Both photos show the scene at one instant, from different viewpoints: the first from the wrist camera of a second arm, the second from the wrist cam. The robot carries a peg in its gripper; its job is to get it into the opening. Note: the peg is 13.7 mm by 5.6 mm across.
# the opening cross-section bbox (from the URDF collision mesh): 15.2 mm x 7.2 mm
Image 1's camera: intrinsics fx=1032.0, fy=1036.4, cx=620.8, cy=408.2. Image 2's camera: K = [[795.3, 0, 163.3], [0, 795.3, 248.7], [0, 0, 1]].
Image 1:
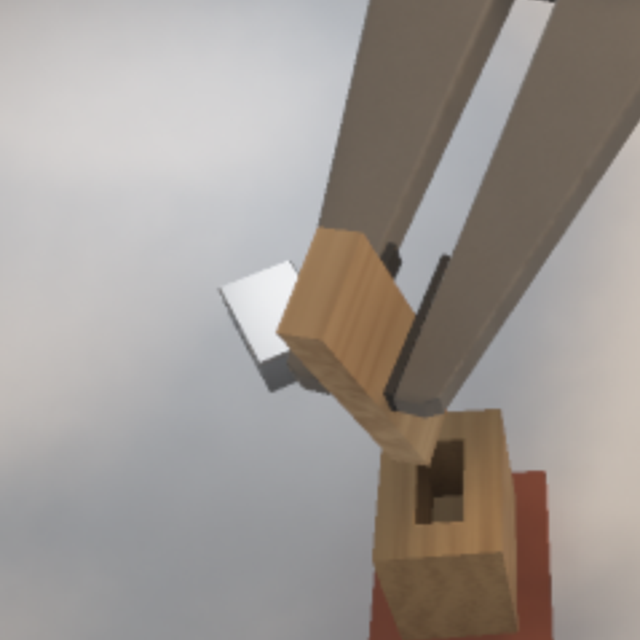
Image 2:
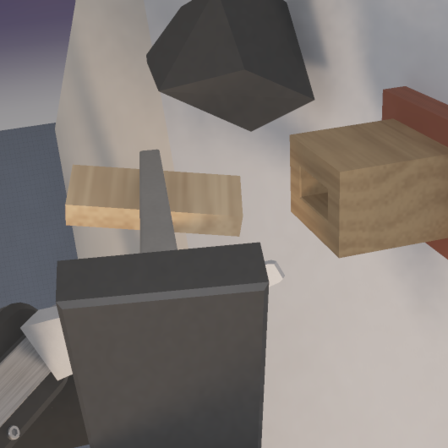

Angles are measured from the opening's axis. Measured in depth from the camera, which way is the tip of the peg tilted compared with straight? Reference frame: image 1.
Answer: Away from the camera
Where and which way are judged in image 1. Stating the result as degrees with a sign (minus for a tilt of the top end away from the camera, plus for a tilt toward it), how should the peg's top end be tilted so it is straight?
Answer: -11°
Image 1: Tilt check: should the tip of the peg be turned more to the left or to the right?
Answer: left
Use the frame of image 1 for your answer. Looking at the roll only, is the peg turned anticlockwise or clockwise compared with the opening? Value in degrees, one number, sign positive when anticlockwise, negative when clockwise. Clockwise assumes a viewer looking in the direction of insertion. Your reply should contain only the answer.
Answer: -19
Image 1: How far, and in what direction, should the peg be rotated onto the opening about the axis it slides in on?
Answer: 19 degrees counterclockwise
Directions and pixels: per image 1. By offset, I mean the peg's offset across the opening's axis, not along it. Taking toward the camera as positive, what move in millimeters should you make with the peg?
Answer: -1.0 mm
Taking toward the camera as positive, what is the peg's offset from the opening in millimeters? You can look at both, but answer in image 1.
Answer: 1.0 mm
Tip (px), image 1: (424, 418)
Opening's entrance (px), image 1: (440, 480)
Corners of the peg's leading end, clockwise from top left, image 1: (420, 372), (457, 378), (429, 466), (391, 459)
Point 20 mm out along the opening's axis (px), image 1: (419, 397)
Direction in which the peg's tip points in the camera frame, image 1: [0.14, 0.41, 0.90]
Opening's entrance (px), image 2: (313, 193)
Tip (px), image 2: (239, 205)
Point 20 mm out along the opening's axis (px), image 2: (225, 208)
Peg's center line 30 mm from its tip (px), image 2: (100, 196)
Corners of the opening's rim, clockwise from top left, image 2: (299, 167), (327, 189), (327, 221), (300, 197)
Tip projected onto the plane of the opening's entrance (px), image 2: (311, 193)
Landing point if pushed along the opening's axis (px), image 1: (441, 485)
